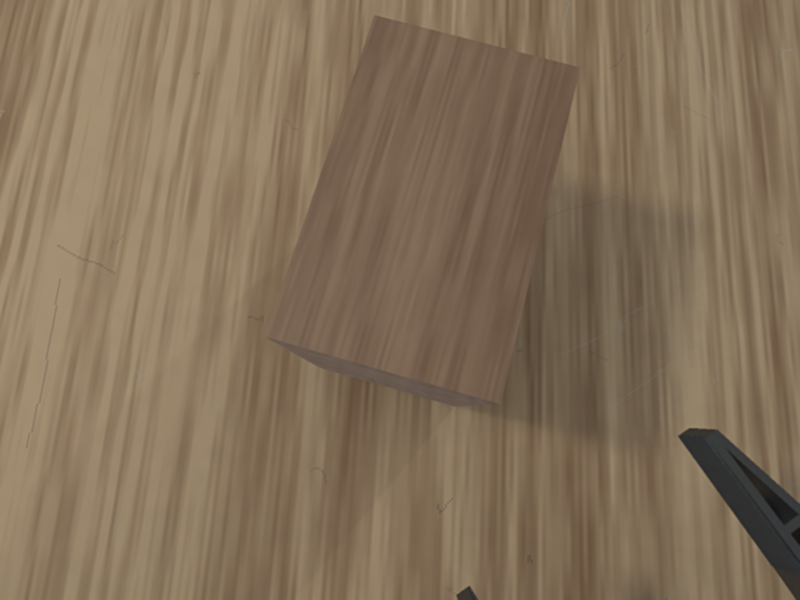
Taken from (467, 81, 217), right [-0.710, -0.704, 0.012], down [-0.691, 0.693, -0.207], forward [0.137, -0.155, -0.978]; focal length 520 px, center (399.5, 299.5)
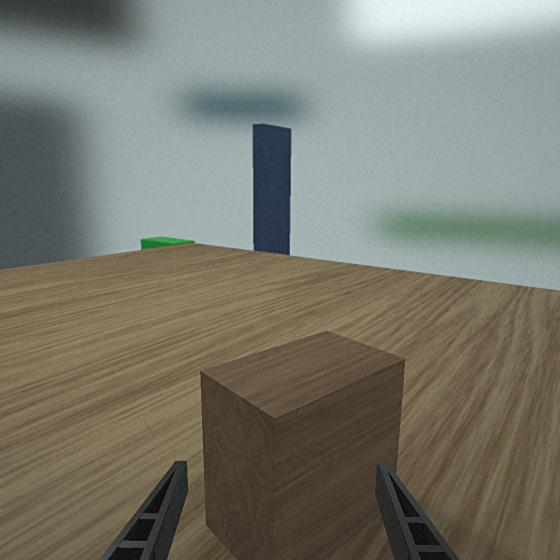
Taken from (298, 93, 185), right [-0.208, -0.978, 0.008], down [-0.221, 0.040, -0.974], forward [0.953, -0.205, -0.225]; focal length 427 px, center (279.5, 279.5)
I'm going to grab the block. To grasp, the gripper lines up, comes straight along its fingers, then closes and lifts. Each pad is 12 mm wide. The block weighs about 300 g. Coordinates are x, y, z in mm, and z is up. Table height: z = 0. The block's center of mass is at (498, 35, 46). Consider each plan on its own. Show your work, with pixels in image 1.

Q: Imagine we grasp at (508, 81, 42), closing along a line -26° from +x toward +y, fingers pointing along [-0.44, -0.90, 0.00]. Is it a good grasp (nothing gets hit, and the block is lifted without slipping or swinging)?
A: Open fingertips: (281, 238) and (336, 412)
Their height above the table: 42 mm
Way in: clear.
The fingers overlap it by 5 mm from their tips.
They meet a corner or a slope.
That's too steep for friction to hold.
Answer: No

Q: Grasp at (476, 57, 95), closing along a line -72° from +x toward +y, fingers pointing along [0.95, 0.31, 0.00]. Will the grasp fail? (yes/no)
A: Open fingertips: (377, 433) and (492, 201)
Their height above the table: 95 mm
Way in: a finger hits the block at (540, 228).
Answer: yes
